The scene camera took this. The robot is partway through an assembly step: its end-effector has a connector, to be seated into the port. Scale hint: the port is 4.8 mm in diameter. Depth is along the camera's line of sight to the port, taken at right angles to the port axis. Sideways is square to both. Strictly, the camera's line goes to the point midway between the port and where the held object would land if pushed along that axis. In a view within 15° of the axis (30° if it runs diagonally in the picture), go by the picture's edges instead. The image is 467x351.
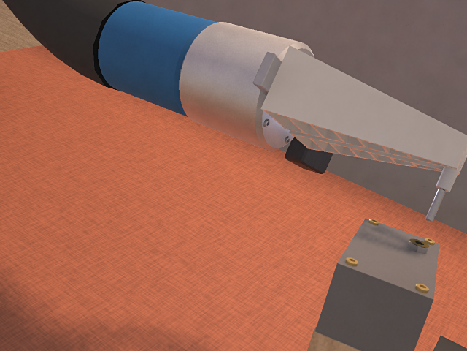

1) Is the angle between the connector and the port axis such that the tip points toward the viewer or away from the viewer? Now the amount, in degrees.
19.7° toward
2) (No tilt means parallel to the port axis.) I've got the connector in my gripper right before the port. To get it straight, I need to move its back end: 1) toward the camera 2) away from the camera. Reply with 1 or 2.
1
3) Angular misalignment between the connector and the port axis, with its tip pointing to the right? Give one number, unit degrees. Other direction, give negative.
-3.6
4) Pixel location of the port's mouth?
(419, 243)
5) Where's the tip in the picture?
(428, 220)
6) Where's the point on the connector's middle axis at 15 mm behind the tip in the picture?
(440, 194)
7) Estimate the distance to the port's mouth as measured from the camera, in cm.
30.7 cm
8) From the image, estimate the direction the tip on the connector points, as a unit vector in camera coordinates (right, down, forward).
[-0.41, 0.91, -0.02]
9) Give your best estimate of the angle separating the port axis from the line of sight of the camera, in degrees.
73.7
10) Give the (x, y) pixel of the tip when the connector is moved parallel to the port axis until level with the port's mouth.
(420, 243)
